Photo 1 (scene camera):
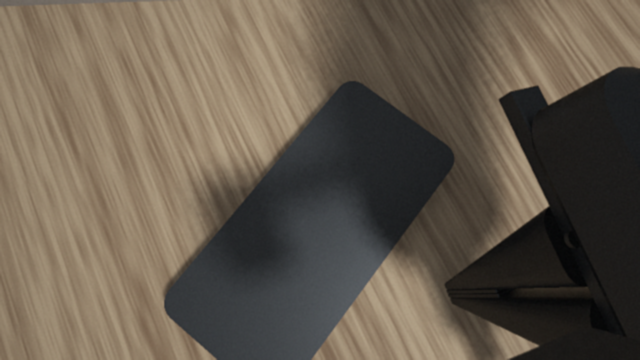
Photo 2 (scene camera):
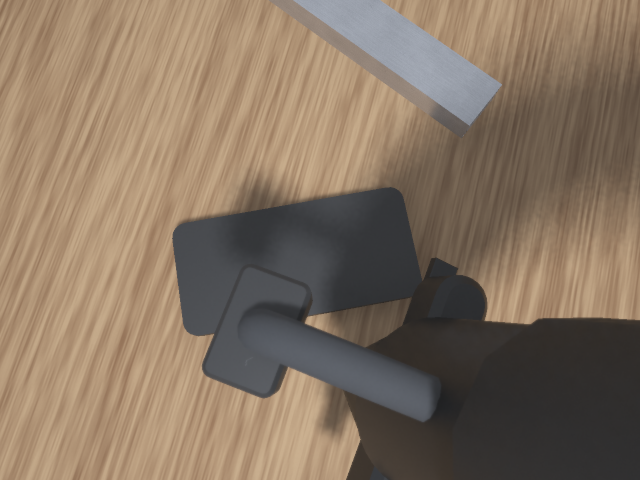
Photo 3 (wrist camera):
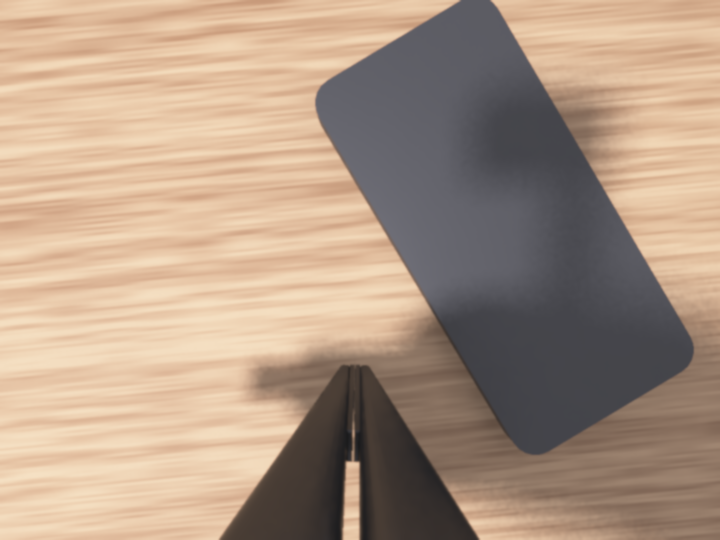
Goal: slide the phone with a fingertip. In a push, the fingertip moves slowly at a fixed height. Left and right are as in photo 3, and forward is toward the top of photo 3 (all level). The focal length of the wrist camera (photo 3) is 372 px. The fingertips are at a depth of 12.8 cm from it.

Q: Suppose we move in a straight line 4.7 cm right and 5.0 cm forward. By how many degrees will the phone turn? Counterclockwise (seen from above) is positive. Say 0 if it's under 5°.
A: 0

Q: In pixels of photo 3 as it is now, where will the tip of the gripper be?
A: (491, 233)
